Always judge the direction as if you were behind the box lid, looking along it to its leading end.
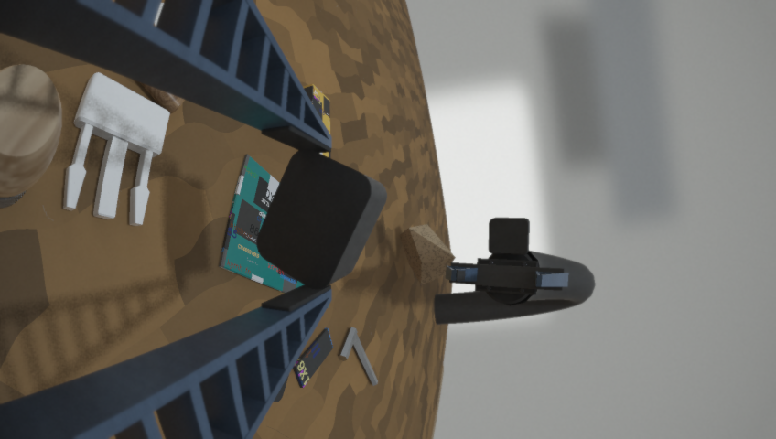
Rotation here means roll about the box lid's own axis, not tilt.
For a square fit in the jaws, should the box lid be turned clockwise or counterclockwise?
counterclockwise
